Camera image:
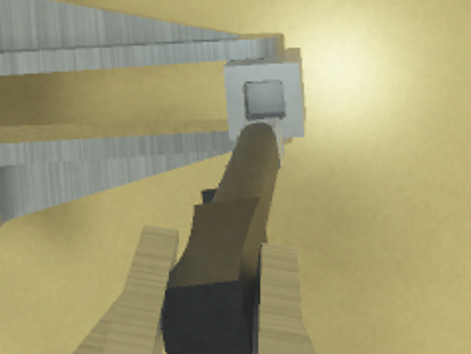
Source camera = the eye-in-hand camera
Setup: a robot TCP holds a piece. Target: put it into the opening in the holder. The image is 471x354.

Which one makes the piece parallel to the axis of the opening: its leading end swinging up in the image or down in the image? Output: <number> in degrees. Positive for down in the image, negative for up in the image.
1
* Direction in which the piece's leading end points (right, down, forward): [0.19, -0.07, 0.98]
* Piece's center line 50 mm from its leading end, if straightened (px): (240, 222)
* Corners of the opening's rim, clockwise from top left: (243, 83), (281, 81), (284, 119), (246, 121)
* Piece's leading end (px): (263, 136)
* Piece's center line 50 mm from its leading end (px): (234, 231)

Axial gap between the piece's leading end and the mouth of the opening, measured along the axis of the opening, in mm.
Hard to tell from nearly end-on: about 6 to 25 mm. A side view would settle it.

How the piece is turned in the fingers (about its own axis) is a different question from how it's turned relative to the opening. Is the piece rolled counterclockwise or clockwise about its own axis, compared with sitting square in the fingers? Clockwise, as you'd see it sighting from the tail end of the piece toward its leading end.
Counterclockwise
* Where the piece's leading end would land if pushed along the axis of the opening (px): (266, 126)
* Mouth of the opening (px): (263, 101)

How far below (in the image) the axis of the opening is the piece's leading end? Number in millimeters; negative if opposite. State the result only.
4.2

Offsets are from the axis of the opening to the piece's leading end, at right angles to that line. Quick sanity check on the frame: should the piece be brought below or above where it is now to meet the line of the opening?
Above
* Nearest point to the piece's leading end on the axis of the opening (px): (260, 110)
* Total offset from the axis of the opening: 4.3 mm
